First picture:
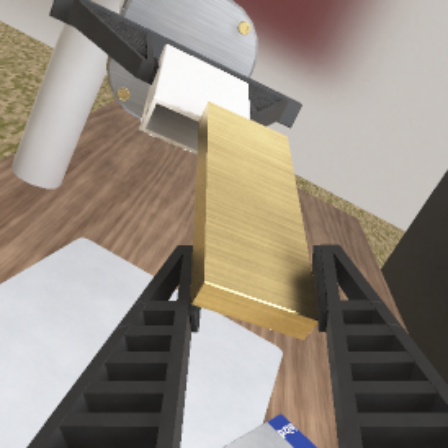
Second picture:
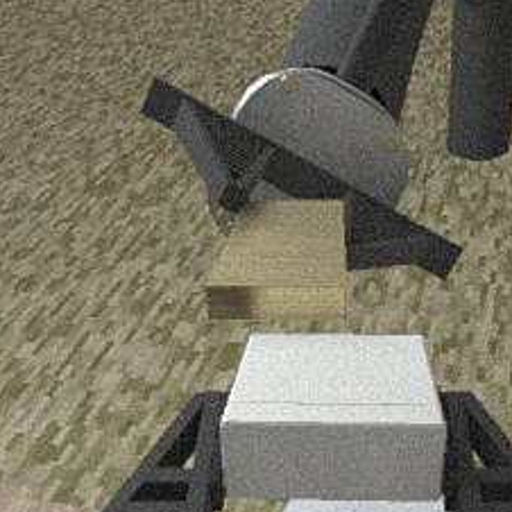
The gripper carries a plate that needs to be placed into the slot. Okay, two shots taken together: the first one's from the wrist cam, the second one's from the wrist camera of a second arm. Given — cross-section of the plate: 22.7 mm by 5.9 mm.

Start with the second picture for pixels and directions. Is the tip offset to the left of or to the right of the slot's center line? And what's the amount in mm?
11.1 mm left

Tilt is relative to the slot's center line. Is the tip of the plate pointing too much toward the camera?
No

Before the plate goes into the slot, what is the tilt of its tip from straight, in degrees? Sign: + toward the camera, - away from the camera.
-2°

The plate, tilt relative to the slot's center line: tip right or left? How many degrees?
1 degree right

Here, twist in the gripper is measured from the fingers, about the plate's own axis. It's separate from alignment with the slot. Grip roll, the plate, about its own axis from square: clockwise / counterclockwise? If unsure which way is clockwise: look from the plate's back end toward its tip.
clockwise

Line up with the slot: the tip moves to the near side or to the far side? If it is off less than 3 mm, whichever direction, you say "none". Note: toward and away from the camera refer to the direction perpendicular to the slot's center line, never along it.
far side

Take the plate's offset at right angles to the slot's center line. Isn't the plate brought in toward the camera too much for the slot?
Yes
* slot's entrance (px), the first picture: (194,135)
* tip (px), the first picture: (243,128)
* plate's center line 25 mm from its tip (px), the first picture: (247,182)
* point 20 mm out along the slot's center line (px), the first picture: (189,177)
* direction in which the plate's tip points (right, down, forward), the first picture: [-0.03, -0.68, 0.74]
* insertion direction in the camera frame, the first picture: [0.00, -0.69, 0.72]
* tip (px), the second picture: (276,303)
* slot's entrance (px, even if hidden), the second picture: (336,366)
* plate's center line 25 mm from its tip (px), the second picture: (284,260)
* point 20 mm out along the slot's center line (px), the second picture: (338,326)
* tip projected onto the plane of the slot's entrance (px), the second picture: (274,309)
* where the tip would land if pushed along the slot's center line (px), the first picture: (243,121)

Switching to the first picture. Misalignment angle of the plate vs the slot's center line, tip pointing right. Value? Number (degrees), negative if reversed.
-2
